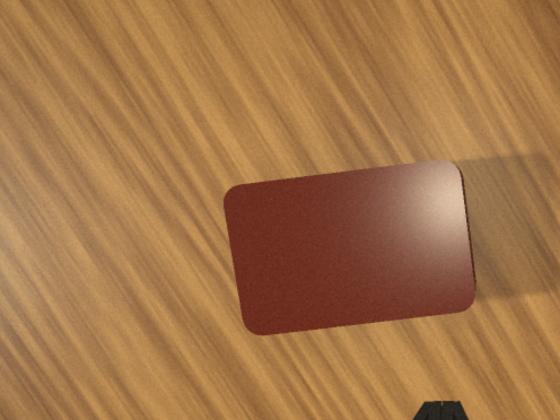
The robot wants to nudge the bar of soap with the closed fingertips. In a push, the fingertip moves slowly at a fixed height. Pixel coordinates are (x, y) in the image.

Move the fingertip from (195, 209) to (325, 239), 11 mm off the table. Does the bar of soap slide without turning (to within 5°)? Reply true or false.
true
